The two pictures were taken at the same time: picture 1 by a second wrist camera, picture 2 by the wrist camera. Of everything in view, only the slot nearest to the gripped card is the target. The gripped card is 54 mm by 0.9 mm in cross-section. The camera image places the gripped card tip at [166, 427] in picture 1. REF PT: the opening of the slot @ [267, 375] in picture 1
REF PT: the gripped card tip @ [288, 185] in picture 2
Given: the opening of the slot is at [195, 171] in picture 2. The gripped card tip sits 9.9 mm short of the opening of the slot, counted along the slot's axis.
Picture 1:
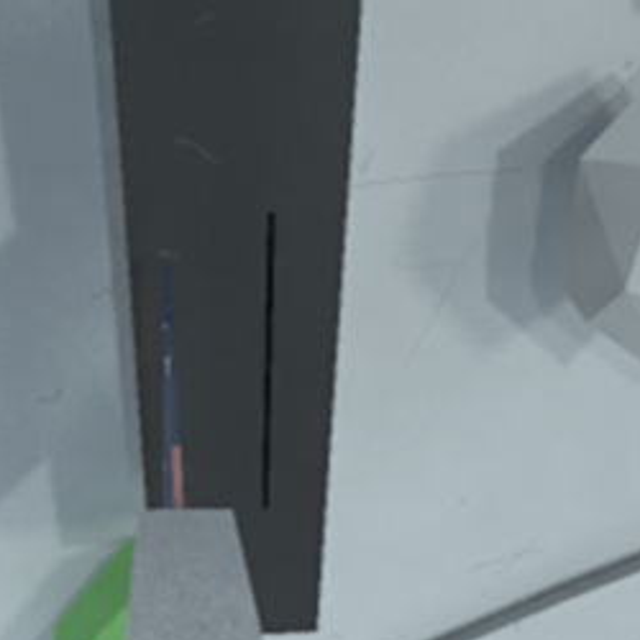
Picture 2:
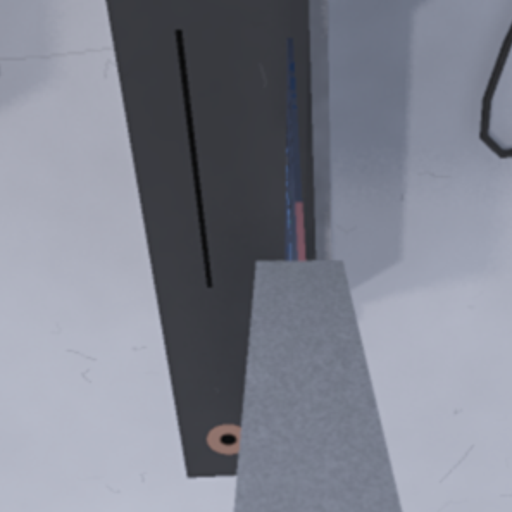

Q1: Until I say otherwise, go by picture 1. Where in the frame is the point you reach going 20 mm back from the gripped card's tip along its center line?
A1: [169, 501]
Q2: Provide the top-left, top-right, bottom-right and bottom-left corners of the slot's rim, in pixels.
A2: [267, 219], [275, 218], [268, 503], [261, 504]
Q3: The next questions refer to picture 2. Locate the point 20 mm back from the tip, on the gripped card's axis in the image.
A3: [291, 252]
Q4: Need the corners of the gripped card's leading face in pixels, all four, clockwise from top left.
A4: [287, 45], [292, 45], [289, 298], [284, 298]
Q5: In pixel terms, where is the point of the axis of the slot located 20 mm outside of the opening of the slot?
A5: [191, 235]
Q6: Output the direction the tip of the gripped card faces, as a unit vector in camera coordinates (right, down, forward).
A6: [0.00, -0.74, 0.67]
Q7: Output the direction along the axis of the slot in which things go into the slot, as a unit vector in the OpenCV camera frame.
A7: [0.00, -0.74, 0.67]
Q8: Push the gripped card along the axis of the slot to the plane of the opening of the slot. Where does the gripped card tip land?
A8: [287, 155]
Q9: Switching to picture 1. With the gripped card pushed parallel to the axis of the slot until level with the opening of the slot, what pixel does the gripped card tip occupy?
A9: [165, 394]
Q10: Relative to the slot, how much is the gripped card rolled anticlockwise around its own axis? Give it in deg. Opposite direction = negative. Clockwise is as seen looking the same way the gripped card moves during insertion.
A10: -3
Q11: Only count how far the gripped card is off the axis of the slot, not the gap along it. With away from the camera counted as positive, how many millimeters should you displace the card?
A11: -1.2 mm
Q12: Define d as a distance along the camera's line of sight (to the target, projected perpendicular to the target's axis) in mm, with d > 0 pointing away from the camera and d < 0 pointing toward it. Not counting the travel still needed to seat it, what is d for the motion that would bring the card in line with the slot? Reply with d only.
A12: -1.2
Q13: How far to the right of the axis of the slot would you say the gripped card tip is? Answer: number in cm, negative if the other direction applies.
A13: -1.73
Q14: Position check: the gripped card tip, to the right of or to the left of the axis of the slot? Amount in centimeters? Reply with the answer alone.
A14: left, 1.73 cm
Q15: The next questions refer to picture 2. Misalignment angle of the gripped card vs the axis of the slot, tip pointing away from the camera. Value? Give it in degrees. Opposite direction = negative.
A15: 0
